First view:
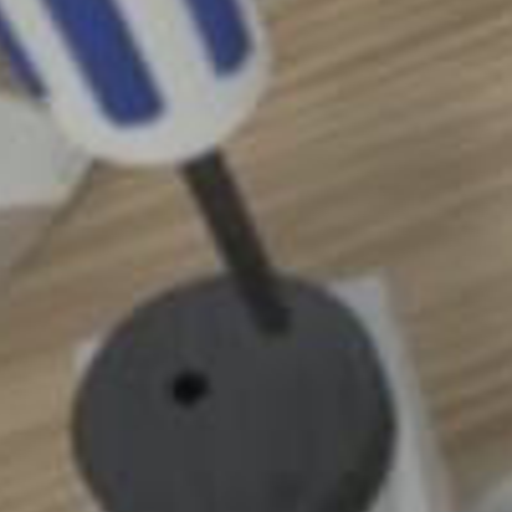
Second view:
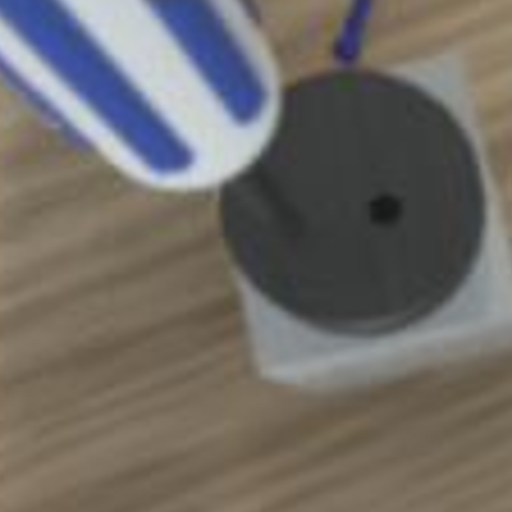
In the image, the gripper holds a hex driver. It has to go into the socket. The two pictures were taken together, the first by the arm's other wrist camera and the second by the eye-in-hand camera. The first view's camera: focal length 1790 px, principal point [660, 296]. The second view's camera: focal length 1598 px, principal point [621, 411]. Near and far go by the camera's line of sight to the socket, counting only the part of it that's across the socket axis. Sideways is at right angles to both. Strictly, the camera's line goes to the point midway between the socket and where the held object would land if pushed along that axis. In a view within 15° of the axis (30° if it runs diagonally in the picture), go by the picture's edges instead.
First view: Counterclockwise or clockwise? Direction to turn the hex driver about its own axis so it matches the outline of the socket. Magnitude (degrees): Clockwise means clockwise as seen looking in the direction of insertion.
Unclear from this view: probably between 2.0° counterclockwise and 35.0° counterclockwise. A closer look or another angle would help.
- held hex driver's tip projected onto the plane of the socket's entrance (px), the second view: [300, 238]
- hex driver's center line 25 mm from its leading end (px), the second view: [242, 169]
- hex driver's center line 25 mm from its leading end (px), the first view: [221, 205]
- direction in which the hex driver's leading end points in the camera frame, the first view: [0.00, 0.43, 0.90]
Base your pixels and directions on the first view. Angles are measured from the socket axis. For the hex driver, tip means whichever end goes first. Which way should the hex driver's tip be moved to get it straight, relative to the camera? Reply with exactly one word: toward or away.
toward
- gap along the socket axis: 6.7 mm
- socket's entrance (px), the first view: [187, 387]
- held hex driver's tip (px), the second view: [291, 230]
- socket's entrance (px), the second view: [384, 209]
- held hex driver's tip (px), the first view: [275, 321]
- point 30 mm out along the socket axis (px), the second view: [355, 161]
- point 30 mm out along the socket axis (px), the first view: [98, 229]
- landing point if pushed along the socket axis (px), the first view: [289, 354]
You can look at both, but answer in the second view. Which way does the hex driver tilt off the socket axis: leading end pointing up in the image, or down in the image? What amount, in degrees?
5.9° down
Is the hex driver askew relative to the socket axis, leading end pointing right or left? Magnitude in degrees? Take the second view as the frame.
2.6° right
